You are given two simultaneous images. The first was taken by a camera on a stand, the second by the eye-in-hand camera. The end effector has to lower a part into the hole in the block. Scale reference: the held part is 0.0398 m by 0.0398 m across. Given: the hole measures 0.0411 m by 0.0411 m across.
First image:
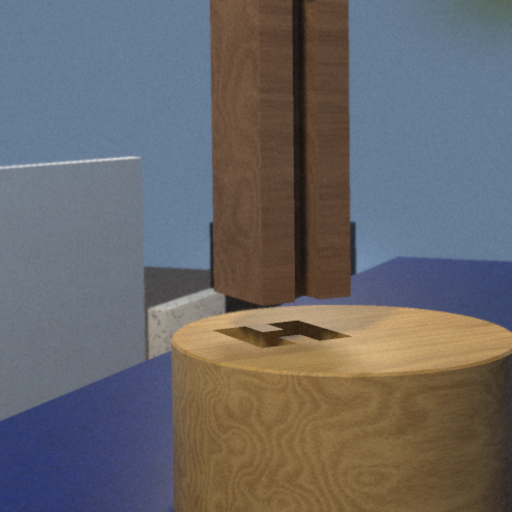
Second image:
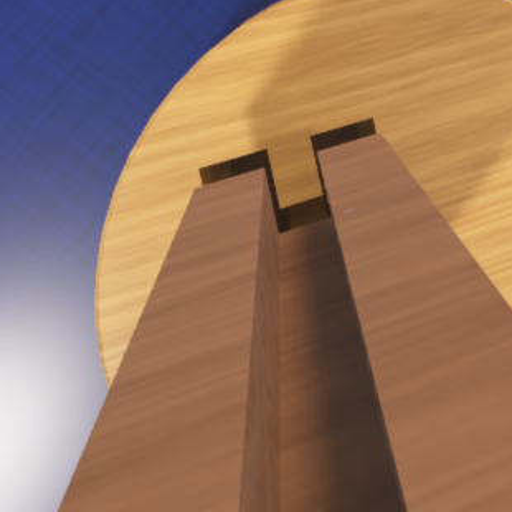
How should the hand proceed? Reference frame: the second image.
It's lined up and straight, so guide it straight in.
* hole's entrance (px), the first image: (281, 333)
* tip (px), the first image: (281, 293)
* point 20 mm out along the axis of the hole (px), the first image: (280, 283)
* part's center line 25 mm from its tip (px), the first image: (280, 231)
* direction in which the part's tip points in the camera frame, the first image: [0.01, 1.00, 0.06]
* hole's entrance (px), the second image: (307, 228)
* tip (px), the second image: (311, 251)
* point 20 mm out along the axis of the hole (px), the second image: (311, 258)
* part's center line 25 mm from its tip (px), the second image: (317, 300)
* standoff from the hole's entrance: 16 mm
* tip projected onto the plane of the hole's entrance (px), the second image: (308, 227)
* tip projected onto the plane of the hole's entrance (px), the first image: (281, 333)
